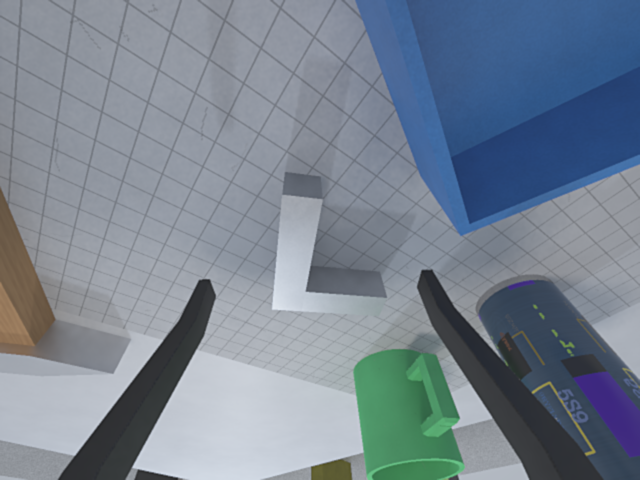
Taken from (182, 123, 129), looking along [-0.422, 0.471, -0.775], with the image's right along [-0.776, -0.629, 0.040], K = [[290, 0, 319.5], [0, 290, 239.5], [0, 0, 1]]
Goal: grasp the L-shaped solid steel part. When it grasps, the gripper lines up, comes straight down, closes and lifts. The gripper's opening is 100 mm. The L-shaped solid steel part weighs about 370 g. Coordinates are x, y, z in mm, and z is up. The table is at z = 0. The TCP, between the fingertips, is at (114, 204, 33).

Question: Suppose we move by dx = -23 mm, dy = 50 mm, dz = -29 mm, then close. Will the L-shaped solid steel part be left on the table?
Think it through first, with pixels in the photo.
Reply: Open fingertips: (221, 309) and (368, 303)
Their height above the table: 4 mm
Way in: clear.
Between the pads: nothing. They close 3 mm to the side of it.
Answer: Yes.
